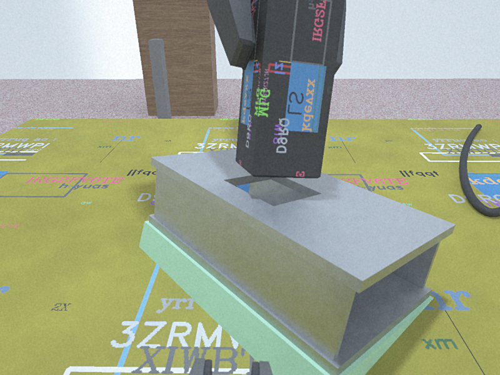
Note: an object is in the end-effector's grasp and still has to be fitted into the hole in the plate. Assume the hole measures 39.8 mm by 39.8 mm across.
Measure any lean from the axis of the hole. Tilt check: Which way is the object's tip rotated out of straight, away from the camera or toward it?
The tip is rotated 6° toward the camera.
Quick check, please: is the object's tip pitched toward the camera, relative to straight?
Yes
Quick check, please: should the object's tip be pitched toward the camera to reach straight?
No
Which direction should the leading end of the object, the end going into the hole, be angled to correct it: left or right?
left
